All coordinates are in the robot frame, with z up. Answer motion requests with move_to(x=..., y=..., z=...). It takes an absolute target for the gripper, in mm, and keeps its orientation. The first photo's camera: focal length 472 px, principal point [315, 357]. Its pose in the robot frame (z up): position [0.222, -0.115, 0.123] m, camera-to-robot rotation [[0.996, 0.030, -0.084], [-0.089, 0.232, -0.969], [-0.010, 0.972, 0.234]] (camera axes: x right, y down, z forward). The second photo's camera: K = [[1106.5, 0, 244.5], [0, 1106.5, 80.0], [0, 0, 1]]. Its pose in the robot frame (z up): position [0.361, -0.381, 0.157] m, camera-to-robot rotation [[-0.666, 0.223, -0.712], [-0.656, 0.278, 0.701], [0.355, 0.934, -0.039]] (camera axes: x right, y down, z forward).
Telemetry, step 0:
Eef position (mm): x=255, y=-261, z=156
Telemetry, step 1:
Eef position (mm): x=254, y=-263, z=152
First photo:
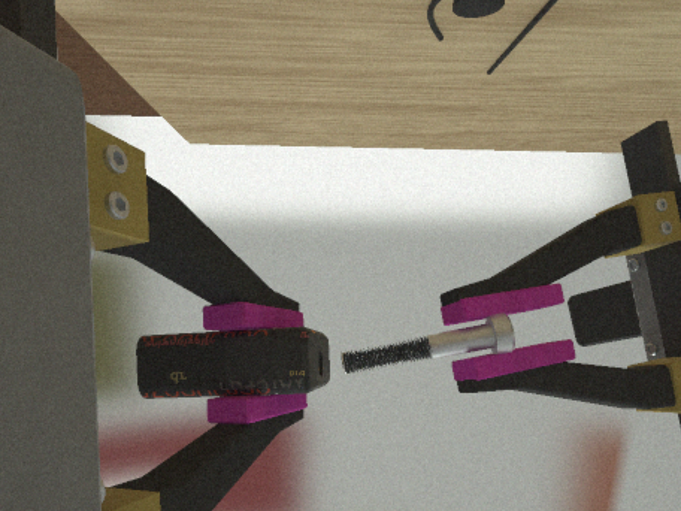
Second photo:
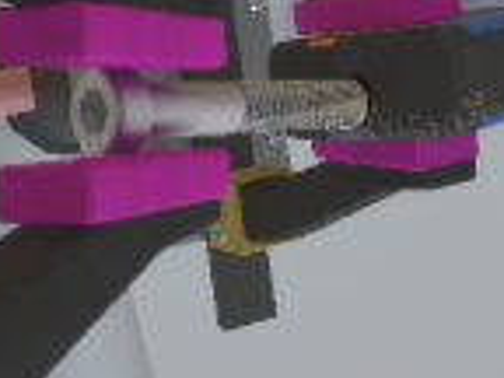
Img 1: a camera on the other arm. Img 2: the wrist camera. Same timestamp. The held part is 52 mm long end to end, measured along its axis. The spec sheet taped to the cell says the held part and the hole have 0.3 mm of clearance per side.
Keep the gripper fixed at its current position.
move_to(x=254, y=-263, z=152)

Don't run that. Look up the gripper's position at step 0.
x=255, y=-261, z=156
